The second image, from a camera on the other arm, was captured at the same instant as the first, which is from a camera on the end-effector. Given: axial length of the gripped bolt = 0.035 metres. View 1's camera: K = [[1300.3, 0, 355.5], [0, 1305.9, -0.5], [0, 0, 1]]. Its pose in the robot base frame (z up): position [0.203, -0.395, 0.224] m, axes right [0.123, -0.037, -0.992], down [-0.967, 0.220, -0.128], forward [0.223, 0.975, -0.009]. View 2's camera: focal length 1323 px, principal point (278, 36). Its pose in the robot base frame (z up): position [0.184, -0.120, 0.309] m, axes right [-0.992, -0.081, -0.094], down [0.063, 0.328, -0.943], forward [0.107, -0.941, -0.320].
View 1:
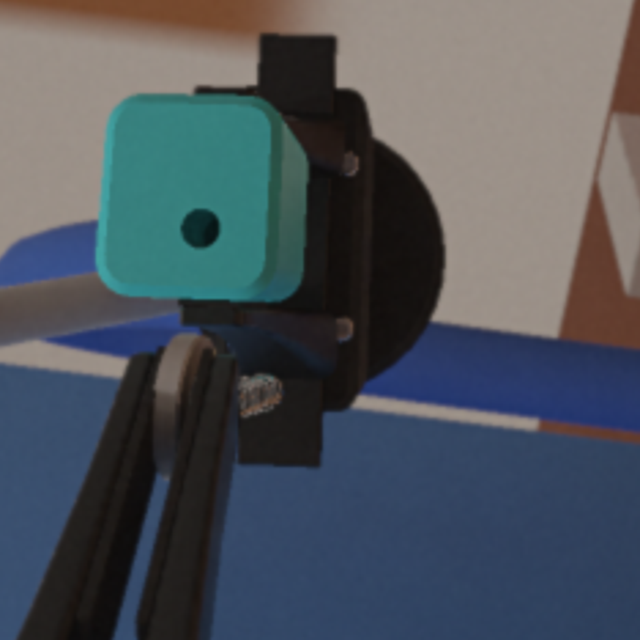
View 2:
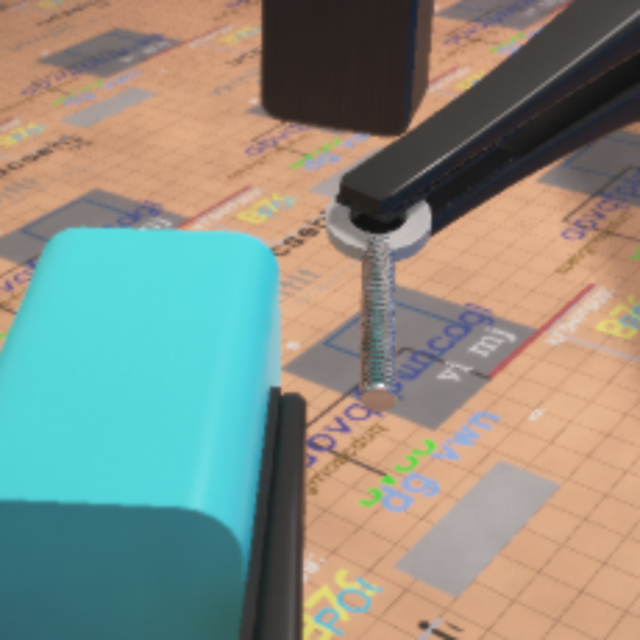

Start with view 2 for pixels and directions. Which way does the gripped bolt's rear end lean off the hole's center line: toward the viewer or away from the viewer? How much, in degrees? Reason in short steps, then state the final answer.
Tip at (378, 400)
20 mm back along its center line: (377, 270)
If it were straight, that would be at (378, 290)
The difference has a component of 20.8 px toward the viewer
At about 7.09 px/mm, that's 20.8 / 7.09 = 2.9 mm
Its rear end leans asin(2.9 / 20) = 8° that way, so its tip points away from the viewer
Answer: toward, 8°
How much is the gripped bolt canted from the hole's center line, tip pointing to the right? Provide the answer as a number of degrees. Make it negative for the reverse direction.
1
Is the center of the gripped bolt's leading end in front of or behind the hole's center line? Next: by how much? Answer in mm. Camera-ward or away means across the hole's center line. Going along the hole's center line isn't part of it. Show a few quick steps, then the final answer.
Tip at (378, 400), hole at (204, 327)
Gap along the axis ≈ 0.4 mm
Pushed straight in, it lands at (378, 402)
Its miss has a component of 55.2 px away from the viewer
Scale that way ≈ 7.79 px/mm
Offset = 55.2 / 7.79 = 7.1 mm
Answer: behind, 7.1 mm
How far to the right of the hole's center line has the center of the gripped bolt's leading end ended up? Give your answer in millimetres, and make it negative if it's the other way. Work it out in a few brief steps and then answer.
Tip at (378, 400), hole at (204, 327)
Gap along the axis ≈ 0.4 mm
Pushed straight in, it lands at (378, 402)
Its miss has a component of 180.8 px to the right
Scale that way ≈ 9.59 px/mm
Offset = 180.8 / 9.59 = 18.9 mm
Answer: 18.9
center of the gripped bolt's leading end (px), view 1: (266, 392)
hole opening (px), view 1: (200, 228)
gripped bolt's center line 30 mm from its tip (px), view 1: (184, 407)
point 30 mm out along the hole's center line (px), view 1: (151, 209)
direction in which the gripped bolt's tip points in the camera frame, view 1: [0.19, 0.24, 0.95]
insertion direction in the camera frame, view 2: [-0.07, 0.40, -0.91]
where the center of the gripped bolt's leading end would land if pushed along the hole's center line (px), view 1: (266, 391)
